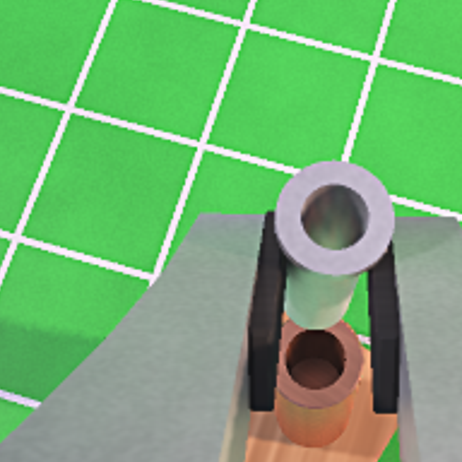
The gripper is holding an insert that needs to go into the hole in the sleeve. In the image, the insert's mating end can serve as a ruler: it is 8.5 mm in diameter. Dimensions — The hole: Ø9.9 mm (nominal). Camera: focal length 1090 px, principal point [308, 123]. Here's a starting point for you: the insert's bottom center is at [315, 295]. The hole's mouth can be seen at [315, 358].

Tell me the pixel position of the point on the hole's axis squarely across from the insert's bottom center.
[318, 293]
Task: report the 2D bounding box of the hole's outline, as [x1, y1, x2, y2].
[285, 328, 345, 389]
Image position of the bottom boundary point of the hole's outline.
[315, 389]
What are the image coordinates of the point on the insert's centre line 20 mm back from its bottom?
[325, 253]
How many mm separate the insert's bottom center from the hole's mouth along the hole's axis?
Unclear when looking along the axis: about 38 to 57 mm. A side view would help.
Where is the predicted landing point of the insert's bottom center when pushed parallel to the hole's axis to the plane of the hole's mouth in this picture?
[312, 360]
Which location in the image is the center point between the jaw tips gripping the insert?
[327, 244]
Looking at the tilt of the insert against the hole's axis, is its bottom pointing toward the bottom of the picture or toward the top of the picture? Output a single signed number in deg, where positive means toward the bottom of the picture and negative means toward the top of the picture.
0
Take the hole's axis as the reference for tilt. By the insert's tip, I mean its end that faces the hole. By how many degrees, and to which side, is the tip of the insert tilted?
3° to the left
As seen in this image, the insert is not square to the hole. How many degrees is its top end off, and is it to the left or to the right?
3 degrees, to the right
